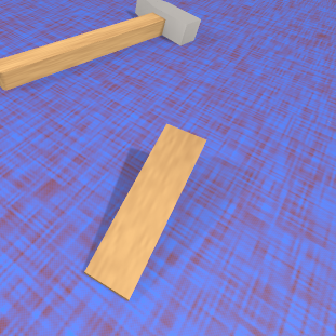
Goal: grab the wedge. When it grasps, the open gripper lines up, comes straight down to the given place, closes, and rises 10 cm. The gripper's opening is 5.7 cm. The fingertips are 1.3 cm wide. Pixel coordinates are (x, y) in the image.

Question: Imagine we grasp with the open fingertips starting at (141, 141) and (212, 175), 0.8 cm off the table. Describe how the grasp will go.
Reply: It's held firmly, and lifts cleanly.
